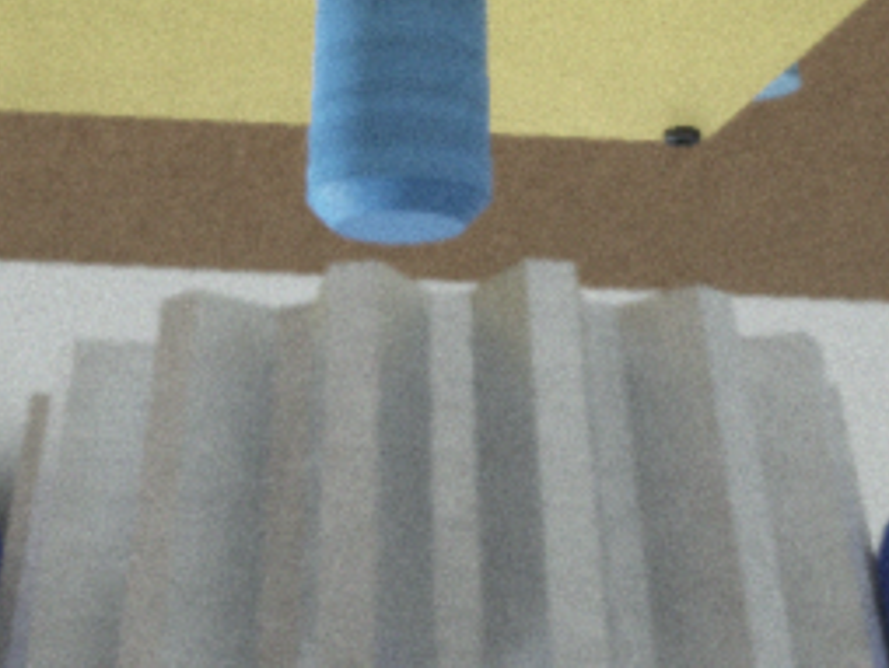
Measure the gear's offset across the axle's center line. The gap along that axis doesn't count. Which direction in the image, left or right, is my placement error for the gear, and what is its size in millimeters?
Right, 2.7 mm

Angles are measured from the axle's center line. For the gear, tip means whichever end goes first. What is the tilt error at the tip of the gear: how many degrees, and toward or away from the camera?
11° away from the camera

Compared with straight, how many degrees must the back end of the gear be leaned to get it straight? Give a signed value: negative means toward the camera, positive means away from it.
+11°
